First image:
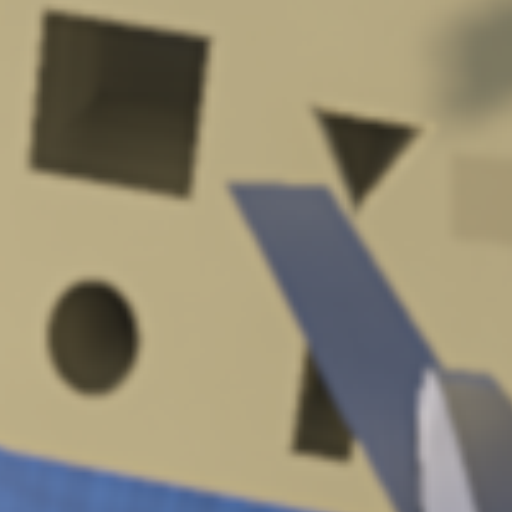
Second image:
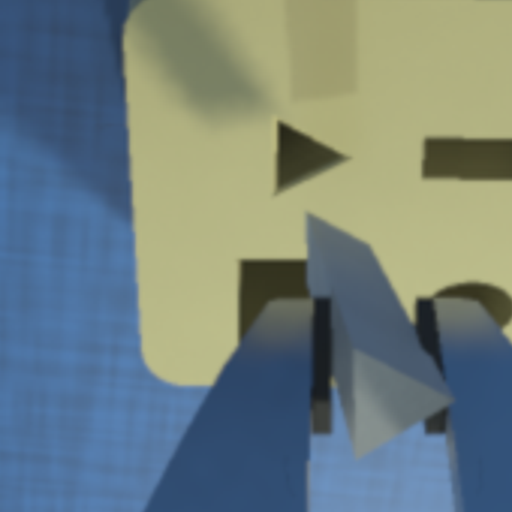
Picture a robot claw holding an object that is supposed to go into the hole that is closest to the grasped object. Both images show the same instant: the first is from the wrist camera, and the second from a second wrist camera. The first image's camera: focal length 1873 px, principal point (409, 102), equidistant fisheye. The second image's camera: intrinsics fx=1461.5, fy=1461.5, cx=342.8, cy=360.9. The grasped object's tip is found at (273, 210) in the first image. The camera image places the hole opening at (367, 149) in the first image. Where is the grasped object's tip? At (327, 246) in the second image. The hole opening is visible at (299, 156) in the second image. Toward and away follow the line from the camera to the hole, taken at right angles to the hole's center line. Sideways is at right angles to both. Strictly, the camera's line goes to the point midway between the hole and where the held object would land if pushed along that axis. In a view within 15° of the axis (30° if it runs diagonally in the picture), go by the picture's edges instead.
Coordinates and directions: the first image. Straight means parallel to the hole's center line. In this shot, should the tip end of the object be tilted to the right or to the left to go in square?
It should be tilted to the right.

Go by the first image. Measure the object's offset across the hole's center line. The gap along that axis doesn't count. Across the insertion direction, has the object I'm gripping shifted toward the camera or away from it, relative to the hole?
It has shifted away from the camera.

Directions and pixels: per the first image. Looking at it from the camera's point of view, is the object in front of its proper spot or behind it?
behind
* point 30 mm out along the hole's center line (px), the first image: (335, 234)
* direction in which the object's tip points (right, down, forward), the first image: [-0.28, -0.35, 0.89]
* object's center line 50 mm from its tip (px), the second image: (353, 312)
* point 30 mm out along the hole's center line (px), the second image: (302, 253)
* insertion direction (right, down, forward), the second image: [-0.04, -0.60, 0.80]
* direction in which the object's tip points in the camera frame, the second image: [-0.08, -0.25, 0.96]
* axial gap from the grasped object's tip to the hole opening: 14.1 mm
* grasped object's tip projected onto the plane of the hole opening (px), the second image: (325, 201)
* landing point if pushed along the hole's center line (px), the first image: (292, 172)
